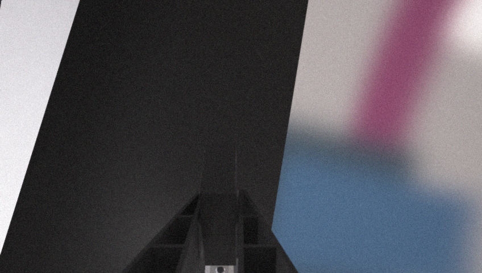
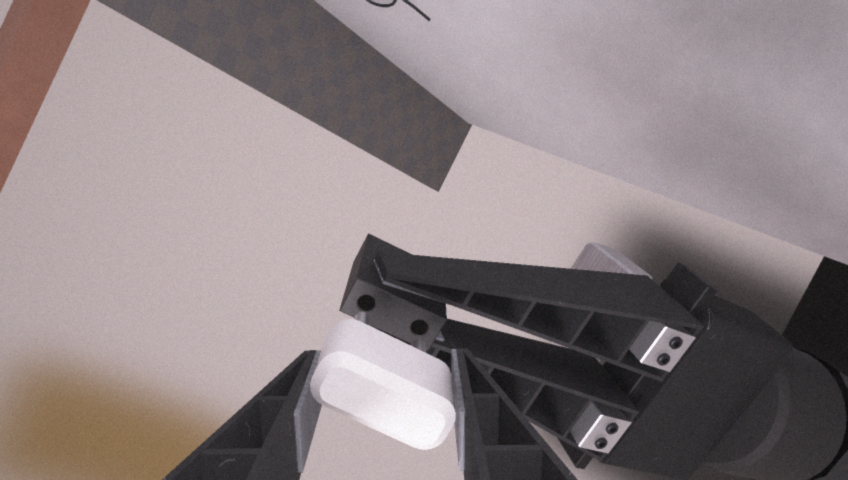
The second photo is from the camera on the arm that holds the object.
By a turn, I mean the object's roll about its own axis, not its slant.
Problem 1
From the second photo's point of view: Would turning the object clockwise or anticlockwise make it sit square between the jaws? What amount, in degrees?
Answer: anticlockwise, 28 degrees
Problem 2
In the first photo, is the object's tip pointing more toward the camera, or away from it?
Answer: toward
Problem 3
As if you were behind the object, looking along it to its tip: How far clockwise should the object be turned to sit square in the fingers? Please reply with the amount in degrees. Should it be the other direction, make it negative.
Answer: -28
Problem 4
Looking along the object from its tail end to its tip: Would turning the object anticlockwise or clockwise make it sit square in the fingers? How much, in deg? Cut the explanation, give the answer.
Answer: anticlockwise, 28 degrees
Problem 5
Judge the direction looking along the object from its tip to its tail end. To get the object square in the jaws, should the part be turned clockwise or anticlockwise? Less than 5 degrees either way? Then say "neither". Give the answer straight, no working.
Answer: clockwise
